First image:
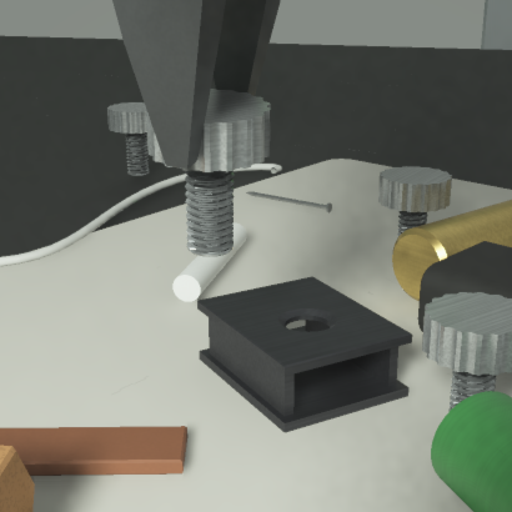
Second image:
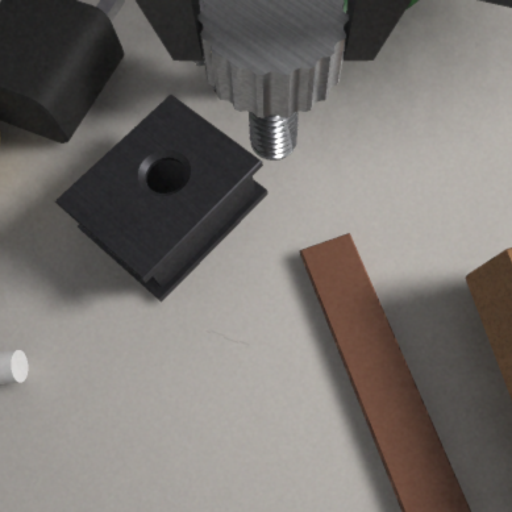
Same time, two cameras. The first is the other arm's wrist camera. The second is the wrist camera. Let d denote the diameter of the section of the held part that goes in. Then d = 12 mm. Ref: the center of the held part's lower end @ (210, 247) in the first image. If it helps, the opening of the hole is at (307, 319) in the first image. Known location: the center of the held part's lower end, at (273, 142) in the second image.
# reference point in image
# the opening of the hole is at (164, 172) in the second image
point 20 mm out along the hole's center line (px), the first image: (308, 256)
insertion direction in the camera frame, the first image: [-0.01, 0.91, 0.41]
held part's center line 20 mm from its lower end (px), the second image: (273, 81)
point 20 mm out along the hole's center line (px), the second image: (145, 133)
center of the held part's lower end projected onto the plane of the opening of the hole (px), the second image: (282, 208)
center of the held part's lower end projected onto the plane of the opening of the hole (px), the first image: (213, 367)

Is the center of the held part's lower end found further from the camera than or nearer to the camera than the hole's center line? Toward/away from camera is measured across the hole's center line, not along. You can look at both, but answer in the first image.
nearer

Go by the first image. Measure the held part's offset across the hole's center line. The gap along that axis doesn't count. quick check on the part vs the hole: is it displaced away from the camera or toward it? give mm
toward the camera, 31.4 mm

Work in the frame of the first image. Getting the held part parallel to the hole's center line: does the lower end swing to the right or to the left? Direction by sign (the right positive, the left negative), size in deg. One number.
1

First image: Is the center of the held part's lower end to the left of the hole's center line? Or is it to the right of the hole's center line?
left

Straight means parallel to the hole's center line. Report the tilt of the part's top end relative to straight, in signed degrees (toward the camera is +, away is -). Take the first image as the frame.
+5°

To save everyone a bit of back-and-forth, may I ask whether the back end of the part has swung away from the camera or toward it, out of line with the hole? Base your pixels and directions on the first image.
Toward
